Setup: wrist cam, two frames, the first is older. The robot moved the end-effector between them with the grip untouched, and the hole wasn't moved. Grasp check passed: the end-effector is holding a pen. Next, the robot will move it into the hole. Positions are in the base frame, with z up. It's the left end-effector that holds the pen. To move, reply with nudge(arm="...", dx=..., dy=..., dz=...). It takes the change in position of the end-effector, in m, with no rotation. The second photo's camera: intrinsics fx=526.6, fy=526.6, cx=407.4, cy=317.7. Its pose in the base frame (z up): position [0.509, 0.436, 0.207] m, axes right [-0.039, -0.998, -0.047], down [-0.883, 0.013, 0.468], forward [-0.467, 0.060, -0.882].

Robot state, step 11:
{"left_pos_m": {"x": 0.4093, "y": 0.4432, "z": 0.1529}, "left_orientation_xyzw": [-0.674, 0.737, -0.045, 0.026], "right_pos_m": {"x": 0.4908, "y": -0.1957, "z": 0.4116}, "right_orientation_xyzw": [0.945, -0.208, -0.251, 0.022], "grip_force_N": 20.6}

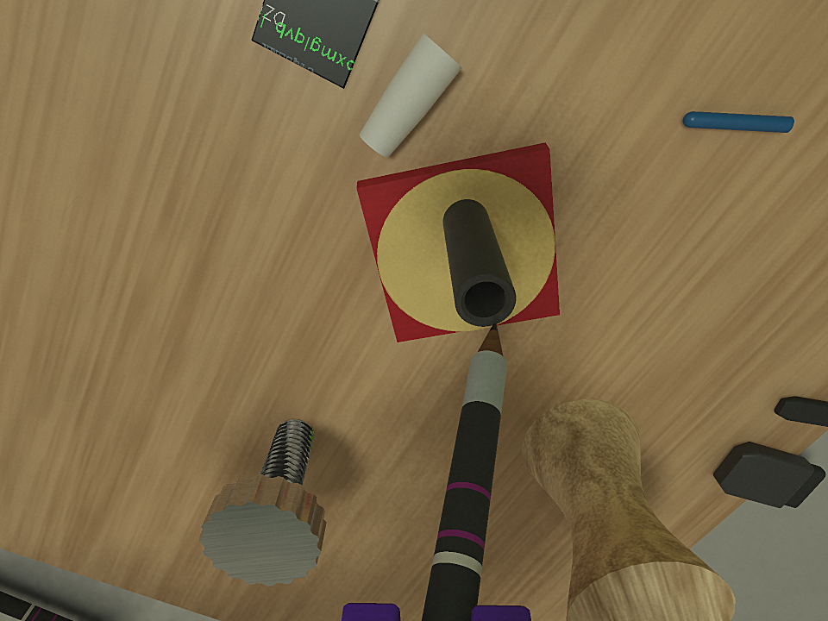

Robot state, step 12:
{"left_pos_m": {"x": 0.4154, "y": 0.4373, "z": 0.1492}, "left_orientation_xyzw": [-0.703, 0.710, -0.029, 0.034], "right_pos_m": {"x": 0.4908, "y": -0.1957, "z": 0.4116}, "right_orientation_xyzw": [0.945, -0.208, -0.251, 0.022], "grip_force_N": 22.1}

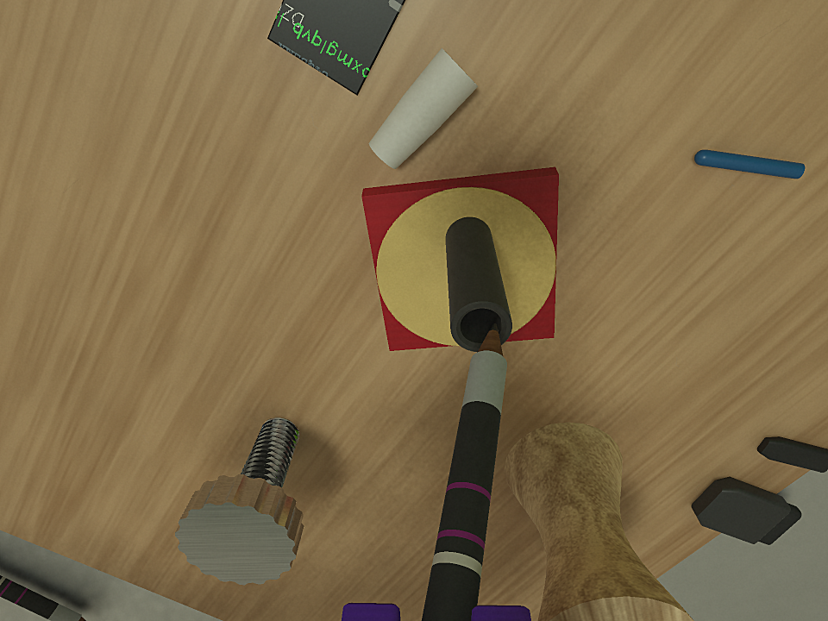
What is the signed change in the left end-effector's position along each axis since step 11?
{"x": 0.0061, "y": -0.0059, "z": -0.0037}
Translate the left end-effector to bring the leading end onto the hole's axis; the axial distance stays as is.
nudge(arm="left", dx=-0.0038, dy=0.0034, dz=-0.0003)
